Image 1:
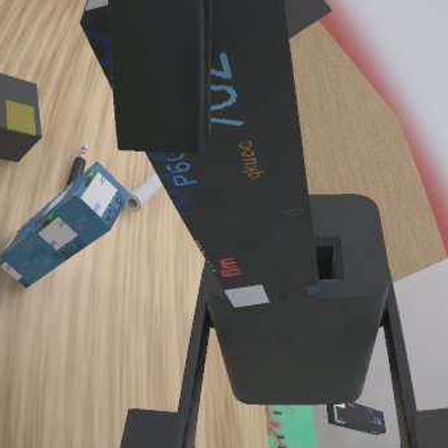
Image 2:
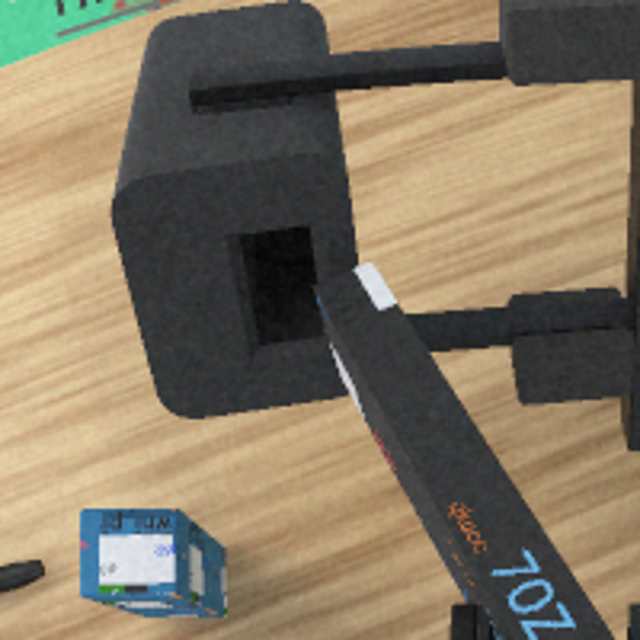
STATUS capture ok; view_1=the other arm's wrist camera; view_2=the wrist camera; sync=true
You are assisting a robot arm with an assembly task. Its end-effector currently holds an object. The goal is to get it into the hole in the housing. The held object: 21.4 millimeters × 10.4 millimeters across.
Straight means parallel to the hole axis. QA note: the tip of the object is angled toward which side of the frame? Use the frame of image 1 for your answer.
Right

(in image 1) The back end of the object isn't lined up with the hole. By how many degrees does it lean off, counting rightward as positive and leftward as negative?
-5°

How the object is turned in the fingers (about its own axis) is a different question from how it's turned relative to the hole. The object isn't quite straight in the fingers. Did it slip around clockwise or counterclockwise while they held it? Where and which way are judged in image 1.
It slipped around counterclockwise, 5 degrees.

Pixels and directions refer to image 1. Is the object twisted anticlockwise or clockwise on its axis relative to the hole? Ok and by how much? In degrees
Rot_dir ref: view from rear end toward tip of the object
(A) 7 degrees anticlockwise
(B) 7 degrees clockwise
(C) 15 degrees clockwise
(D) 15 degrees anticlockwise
A

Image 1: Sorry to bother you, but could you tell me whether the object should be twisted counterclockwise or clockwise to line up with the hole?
Clockwise

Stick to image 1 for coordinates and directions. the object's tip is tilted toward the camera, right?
no

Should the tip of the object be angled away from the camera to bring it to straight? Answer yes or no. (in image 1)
no

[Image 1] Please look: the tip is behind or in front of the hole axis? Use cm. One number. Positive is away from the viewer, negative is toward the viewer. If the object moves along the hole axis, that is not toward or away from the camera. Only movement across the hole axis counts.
-1.10

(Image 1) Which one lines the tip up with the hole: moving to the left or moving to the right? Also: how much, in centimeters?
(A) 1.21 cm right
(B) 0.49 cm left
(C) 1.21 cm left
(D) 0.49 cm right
D
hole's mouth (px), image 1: (293, 258)
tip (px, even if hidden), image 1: (275, 282)
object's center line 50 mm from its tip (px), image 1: (236, 164)
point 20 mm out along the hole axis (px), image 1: (292, 205)
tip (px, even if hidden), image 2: (354, 318)
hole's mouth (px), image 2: (284, 293)
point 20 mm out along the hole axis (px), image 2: (288, 365)
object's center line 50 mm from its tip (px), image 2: (478, 528)
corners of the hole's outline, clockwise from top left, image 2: (238, 241), (310, 231), (326, 342), (260, 352)
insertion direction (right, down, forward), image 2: [-0.23, -0.63, 0.74]
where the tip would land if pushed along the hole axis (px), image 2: (352, 305)
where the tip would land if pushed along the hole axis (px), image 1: (275, 291)

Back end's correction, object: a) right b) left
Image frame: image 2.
b

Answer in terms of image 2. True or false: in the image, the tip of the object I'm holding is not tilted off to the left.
False
